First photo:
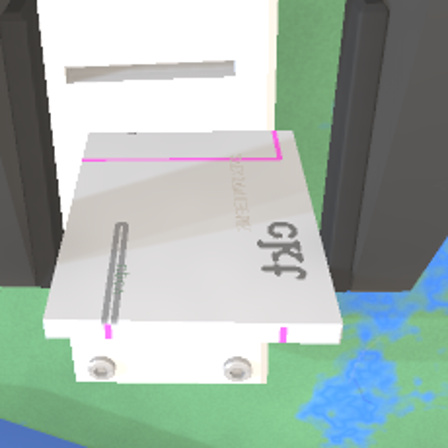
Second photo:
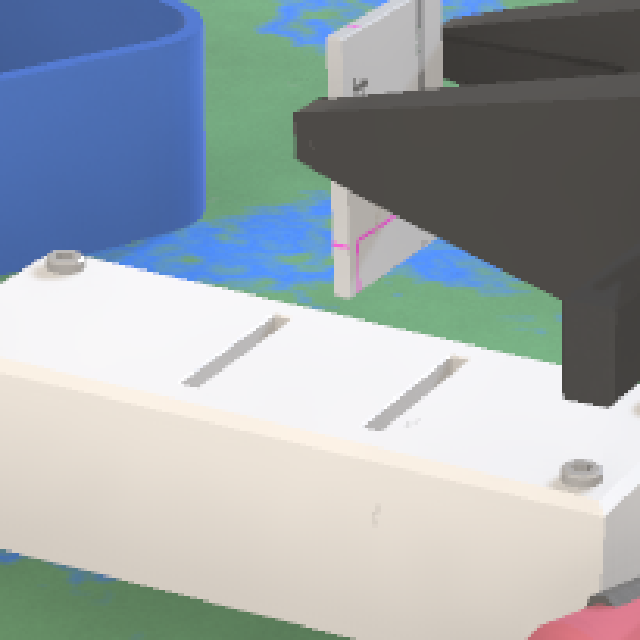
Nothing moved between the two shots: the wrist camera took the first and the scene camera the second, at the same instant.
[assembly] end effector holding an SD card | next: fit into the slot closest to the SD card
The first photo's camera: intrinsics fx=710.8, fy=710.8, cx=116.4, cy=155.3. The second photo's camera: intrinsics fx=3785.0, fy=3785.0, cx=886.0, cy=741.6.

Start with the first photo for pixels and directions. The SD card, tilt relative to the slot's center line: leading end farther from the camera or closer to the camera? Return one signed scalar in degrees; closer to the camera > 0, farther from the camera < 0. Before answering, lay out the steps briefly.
Leading end at [189, 138]
30 mm back along its center line: [189, 315]
If it were straight, that would be at [187, 306]
The difference has a component of 9.7 px farther from the camera
At about 9.29 px/mm, that's 9.7 / 9.29 = 1.0 mm
Its tail end leans asin(1.0 / 30) = 2° that way, so its leading end points closer to the camera
=> +2
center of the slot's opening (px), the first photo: [149, 72]
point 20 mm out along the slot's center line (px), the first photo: [140, 137]
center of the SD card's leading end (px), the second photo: [391, 264]
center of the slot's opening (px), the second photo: [416, 391]
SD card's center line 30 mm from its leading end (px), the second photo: [385, 24]
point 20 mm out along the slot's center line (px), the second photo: [418, 242]
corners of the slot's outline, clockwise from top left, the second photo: [361, 426], [451, 354], [468, 358], [380, 430]
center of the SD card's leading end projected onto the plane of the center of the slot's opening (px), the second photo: [389, 407]
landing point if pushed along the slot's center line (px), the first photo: [189, 76]
